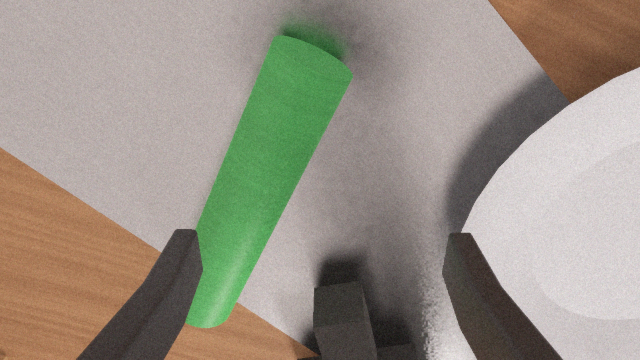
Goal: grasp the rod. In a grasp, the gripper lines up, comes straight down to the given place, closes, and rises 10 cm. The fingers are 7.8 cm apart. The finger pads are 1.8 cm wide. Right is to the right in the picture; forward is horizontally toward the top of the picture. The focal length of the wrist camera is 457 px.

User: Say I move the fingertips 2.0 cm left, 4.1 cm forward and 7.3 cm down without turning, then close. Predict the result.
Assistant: It slips out of the fingers as they lift.

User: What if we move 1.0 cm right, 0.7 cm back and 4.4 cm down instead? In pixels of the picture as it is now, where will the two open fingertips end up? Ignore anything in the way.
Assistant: [251, 197] and [441, 199]

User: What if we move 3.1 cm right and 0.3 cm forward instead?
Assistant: [296, 245] and [544, 248]

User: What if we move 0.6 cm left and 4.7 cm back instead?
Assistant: [200, 351] and [410, 354]

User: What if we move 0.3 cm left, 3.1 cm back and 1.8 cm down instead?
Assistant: [212, 284] and [414, 286]
